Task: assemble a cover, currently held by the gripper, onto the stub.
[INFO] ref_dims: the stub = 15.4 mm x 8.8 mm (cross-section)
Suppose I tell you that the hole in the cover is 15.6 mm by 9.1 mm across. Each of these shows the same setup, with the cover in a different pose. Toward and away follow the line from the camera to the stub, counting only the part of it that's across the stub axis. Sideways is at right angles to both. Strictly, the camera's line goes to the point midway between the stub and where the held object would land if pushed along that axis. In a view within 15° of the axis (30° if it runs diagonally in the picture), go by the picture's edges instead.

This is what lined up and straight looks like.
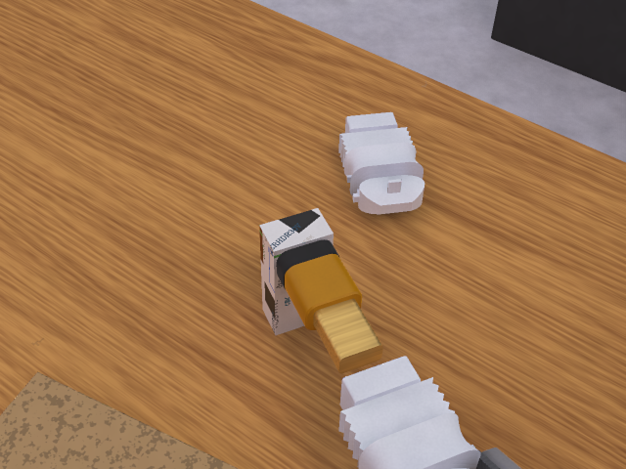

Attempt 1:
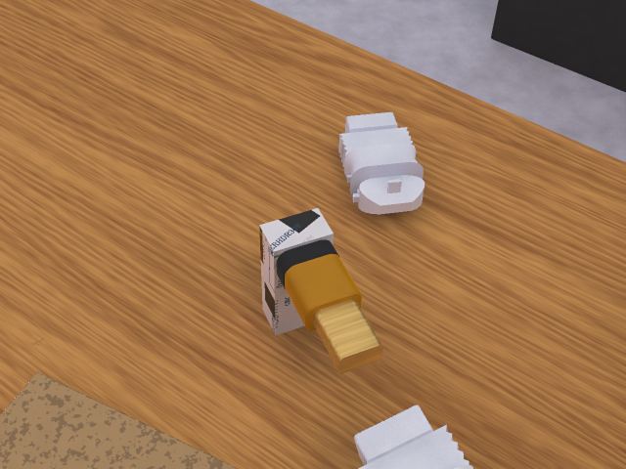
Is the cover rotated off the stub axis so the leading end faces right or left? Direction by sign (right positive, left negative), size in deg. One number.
0

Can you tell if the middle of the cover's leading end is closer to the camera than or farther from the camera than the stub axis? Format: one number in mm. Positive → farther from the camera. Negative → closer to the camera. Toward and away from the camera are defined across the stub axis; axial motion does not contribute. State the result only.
8.6

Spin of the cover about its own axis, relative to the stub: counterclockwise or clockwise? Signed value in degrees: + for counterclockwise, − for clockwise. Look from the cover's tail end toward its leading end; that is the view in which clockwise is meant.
12

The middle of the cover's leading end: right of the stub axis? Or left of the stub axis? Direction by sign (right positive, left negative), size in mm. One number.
-3.5
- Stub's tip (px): (361, 359)

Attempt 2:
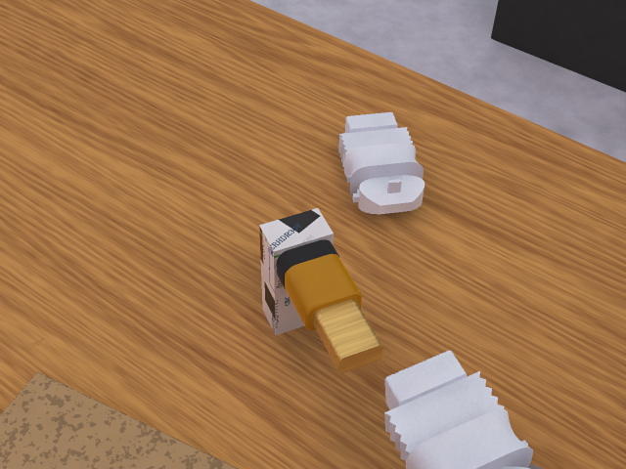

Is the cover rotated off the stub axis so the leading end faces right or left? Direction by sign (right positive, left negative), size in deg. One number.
0

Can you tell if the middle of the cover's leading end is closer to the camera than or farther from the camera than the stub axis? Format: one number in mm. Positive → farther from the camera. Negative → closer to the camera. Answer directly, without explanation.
-4.1

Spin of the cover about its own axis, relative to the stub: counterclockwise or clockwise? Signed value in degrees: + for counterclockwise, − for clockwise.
7

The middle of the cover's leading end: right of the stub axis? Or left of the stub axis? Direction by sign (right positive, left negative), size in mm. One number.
12.6
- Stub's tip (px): (361, 359)

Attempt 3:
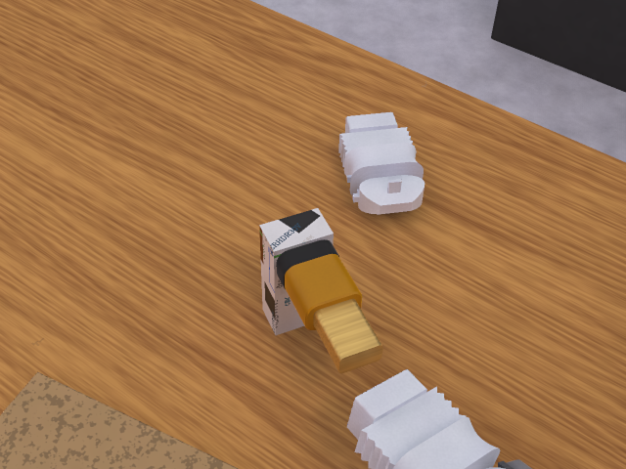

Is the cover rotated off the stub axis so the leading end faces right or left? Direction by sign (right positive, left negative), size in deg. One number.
-13

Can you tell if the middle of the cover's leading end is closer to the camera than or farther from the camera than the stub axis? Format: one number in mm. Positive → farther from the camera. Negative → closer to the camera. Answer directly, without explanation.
4.8

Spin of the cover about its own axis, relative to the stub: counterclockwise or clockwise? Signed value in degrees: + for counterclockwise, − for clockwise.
-9

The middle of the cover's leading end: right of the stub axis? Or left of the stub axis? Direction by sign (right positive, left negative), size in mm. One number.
-1.6
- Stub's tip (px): (361, 359)

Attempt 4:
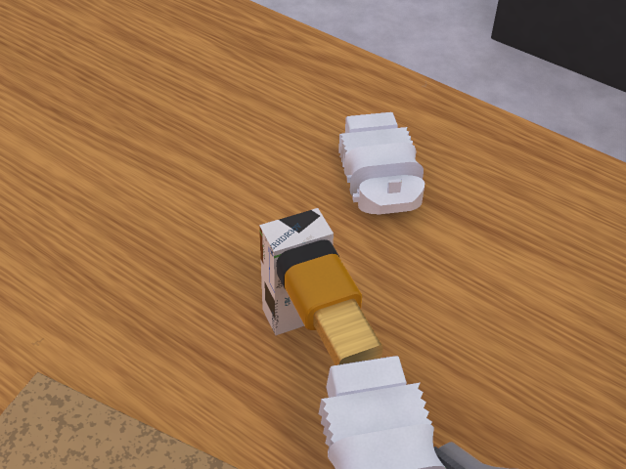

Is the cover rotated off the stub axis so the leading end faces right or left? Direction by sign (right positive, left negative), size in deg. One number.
13

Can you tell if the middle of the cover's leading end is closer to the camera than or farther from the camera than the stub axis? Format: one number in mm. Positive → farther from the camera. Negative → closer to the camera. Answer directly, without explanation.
1.2

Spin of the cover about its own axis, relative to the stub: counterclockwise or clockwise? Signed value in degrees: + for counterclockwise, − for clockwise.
-1

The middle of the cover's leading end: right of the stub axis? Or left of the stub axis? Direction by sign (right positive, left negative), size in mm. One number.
-1.7
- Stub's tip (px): (361, 359)

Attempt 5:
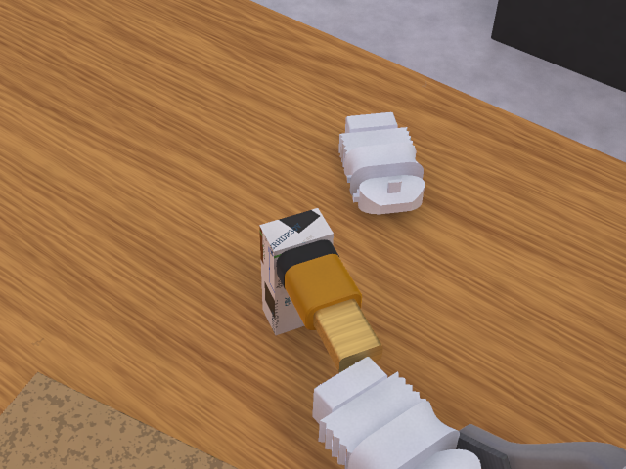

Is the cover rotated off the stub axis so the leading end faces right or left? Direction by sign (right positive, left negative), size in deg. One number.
-14

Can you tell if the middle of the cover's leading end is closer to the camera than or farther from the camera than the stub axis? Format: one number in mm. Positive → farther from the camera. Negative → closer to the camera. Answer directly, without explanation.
3.2

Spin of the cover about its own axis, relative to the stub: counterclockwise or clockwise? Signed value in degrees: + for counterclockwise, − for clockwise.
-2

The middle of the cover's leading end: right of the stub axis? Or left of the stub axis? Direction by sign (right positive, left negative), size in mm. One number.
-10.0
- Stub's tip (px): (361, 359)

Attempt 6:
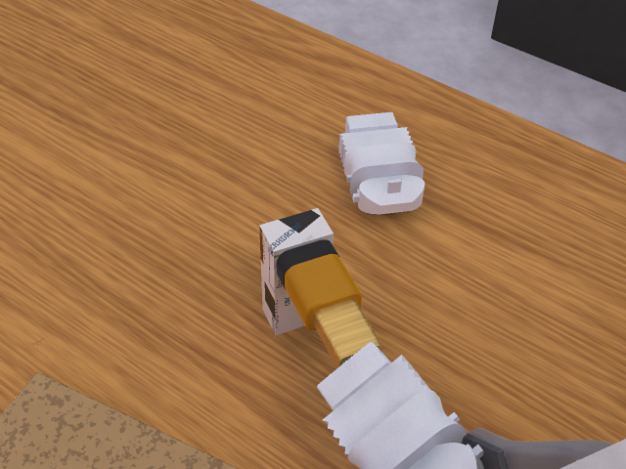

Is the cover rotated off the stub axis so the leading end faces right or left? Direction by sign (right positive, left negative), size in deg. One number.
-7

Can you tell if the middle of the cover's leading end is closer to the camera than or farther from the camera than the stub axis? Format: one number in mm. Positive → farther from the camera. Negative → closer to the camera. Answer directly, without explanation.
-1.6

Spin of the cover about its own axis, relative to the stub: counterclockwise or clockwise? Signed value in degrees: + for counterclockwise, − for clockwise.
27

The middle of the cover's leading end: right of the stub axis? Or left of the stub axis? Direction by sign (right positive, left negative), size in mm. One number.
-4.4
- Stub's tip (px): (361, 359)
